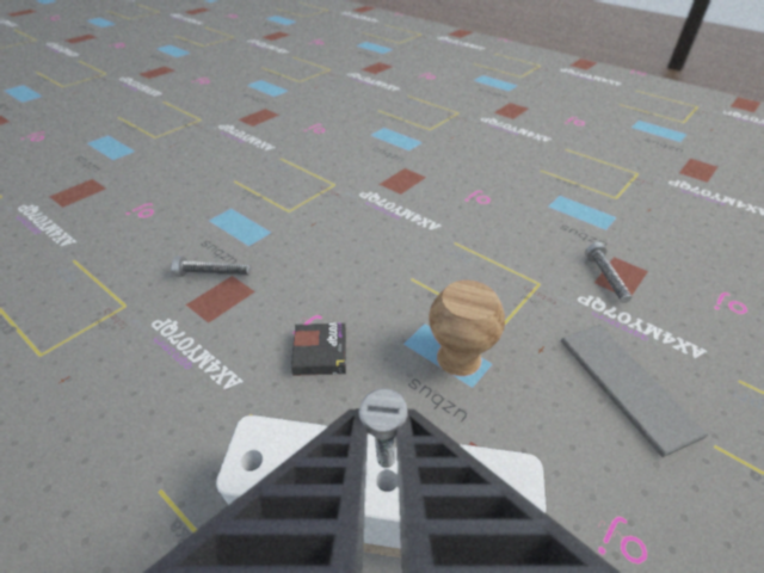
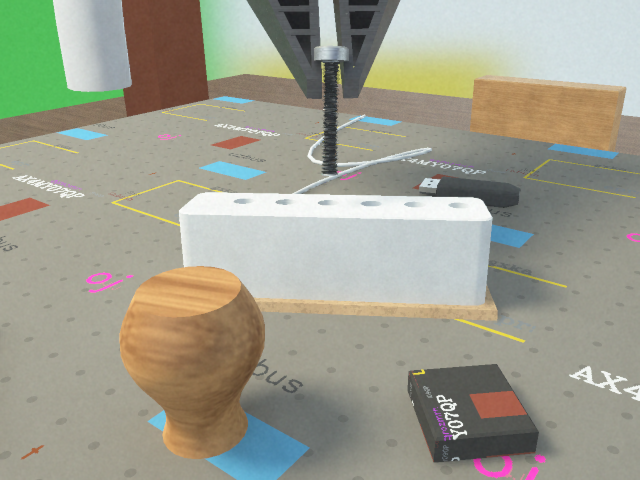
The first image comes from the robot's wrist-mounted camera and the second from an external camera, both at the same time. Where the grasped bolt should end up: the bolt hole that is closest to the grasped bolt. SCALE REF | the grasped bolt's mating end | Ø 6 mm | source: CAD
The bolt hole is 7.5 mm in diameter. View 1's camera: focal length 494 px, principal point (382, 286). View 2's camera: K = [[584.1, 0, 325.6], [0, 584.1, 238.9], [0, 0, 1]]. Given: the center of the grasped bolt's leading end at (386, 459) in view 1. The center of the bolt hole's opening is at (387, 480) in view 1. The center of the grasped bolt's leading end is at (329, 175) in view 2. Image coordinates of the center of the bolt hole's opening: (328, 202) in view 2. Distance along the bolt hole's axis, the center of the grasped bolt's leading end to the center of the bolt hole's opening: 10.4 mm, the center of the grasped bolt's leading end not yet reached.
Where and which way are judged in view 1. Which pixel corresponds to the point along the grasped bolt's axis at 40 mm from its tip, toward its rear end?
(383, 411)

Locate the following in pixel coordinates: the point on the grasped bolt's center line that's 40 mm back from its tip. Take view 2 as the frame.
(331, 51)

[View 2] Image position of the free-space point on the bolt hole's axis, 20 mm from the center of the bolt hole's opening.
(328, 145)

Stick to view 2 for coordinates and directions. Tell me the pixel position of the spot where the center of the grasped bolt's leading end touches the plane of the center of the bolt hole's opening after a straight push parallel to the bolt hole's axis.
(329, 204)

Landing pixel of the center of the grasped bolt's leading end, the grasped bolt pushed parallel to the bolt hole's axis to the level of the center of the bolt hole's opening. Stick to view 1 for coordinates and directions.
(386, 472)

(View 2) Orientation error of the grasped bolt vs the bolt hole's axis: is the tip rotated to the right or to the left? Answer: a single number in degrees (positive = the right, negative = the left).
-1.1

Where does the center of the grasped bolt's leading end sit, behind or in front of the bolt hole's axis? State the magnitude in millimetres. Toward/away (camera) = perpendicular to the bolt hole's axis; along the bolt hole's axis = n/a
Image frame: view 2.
in front, 3 mm

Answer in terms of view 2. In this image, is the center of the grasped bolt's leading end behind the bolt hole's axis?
no

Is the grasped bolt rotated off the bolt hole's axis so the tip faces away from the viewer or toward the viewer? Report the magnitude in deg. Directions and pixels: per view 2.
toward, 6.9°

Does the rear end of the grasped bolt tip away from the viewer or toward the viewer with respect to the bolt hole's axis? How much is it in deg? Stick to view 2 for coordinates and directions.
away, 6.9°

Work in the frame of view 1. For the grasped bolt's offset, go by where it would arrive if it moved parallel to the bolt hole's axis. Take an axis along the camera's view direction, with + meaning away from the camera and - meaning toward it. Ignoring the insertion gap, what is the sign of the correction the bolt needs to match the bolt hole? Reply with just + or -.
-

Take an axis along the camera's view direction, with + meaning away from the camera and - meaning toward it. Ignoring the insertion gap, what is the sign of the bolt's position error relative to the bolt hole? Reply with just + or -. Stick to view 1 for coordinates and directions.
+
